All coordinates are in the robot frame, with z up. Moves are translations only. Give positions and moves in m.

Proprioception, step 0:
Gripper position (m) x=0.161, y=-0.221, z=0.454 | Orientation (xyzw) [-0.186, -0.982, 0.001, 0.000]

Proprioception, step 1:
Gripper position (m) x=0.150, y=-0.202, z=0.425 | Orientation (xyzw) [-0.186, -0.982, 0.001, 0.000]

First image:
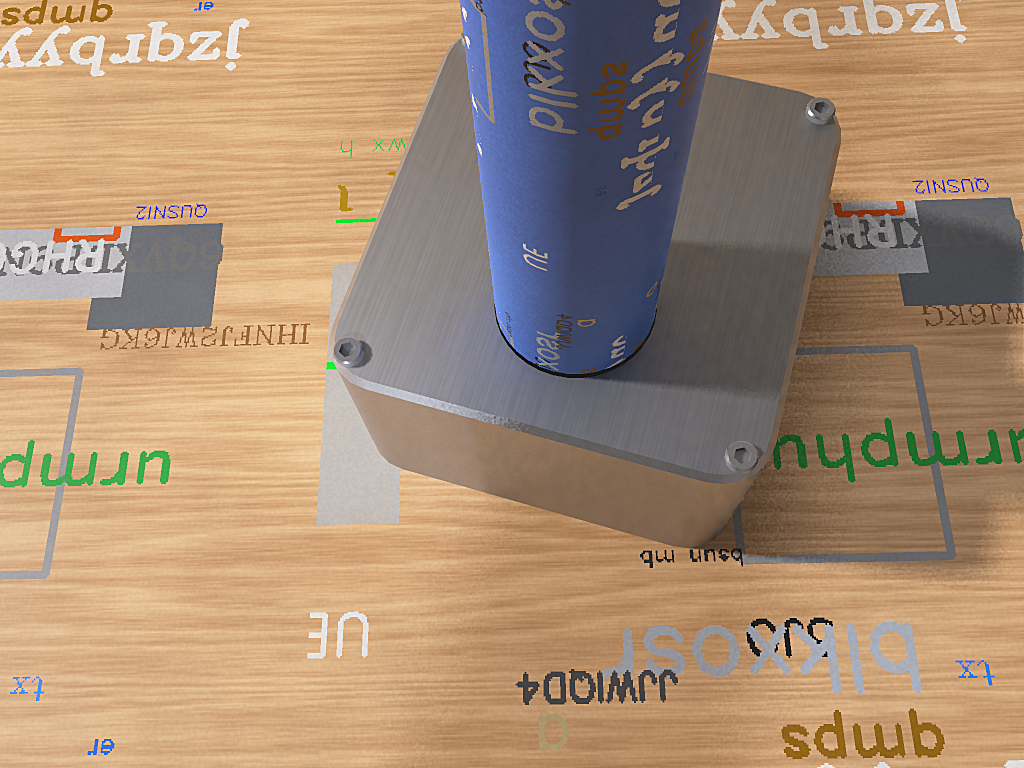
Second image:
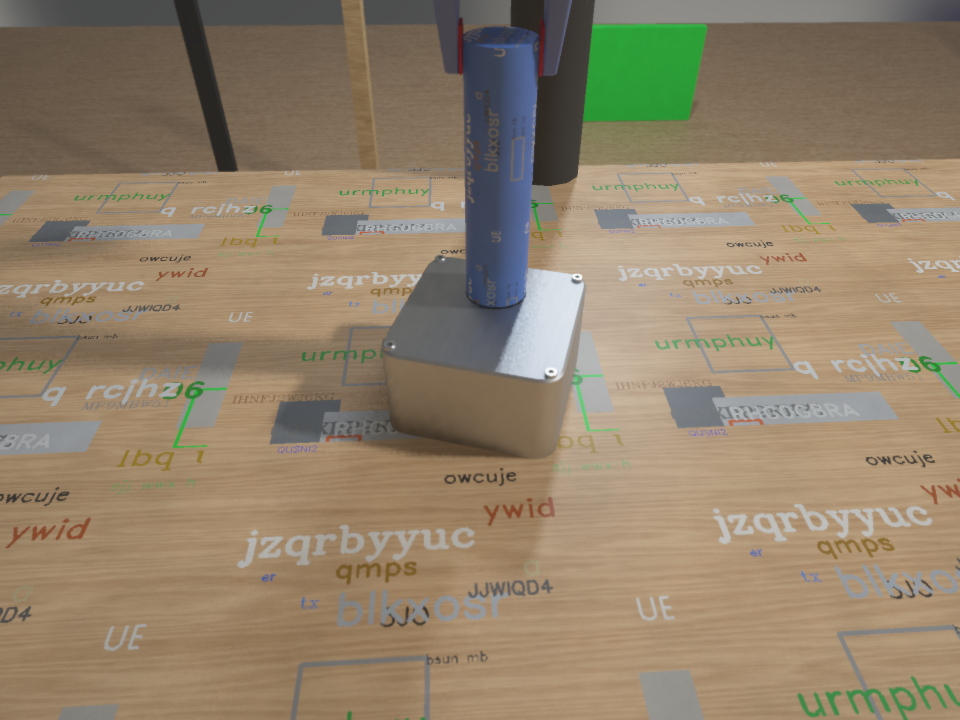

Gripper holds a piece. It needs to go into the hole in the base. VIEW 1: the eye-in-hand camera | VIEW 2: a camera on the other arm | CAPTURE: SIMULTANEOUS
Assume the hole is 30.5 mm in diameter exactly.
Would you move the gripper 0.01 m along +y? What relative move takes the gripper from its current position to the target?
x=0.000, y=0.010, z=0.000
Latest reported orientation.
[-0.186, -0.982, 0.001, 0.000]
